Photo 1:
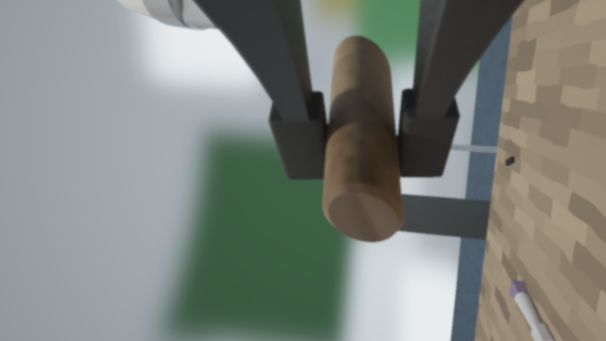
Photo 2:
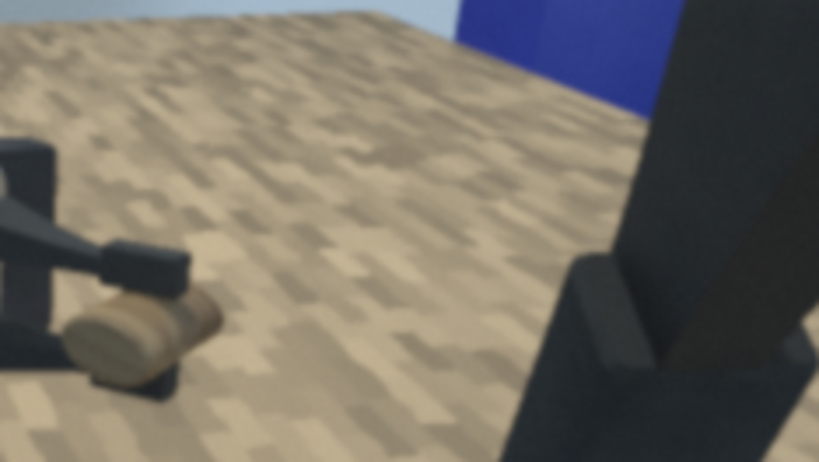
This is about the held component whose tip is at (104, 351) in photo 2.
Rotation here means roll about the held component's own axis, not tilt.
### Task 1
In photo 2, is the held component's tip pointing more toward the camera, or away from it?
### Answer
toward

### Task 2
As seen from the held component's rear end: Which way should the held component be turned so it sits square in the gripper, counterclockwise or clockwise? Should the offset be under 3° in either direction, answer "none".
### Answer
clockwise
